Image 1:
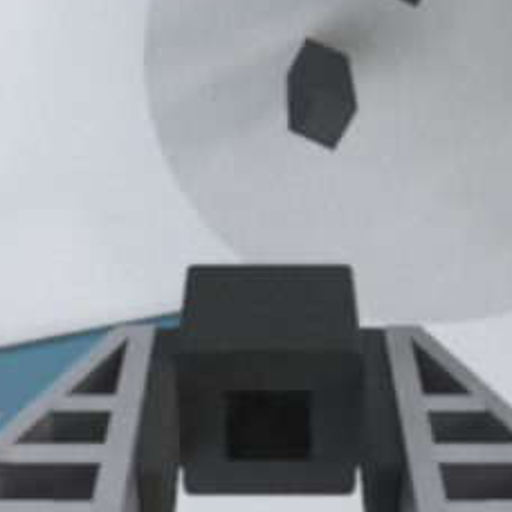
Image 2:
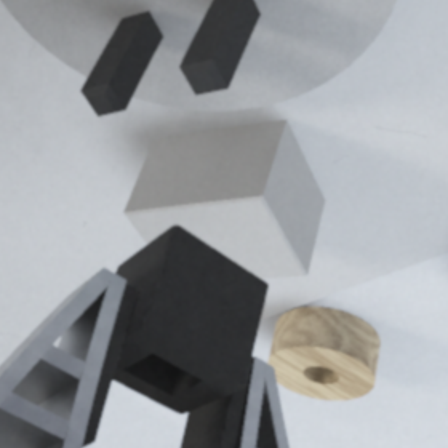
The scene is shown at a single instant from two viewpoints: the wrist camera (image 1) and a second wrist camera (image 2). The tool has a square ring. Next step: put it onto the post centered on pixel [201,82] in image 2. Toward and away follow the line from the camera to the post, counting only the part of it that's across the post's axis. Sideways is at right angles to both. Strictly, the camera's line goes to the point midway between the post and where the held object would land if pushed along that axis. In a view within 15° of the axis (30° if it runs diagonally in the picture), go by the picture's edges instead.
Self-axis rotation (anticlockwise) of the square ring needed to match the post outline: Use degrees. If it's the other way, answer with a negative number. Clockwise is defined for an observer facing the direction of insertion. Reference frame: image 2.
-26

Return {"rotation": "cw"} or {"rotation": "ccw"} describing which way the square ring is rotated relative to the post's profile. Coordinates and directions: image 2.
{"rotation": "ccw"}

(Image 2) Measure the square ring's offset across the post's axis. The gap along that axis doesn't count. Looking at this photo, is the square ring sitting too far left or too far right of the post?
It's sitting too far right.

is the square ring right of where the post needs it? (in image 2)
yes

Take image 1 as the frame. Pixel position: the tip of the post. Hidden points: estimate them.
(323, 123)

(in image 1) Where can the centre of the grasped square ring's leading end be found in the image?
(269, 333)

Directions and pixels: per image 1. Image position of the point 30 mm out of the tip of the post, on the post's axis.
(334, 223)

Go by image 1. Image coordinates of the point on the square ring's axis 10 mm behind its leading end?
(269, 386)

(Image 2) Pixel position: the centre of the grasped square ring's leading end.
(191, 274)

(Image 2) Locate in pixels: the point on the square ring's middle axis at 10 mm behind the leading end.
(174, 333)

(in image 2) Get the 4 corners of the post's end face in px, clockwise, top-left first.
(185, 75), (207, 70), (217, 89), (196, 93)

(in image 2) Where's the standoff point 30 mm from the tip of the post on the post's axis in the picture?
(147, 212)

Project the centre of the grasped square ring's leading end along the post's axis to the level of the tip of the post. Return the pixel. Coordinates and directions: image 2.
(257, 85)

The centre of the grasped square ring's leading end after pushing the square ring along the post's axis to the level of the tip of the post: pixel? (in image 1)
(269, 174)

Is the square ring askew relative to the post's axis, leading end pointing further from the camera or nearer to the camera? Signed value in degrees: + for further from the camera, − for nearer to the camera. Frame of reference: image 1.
0
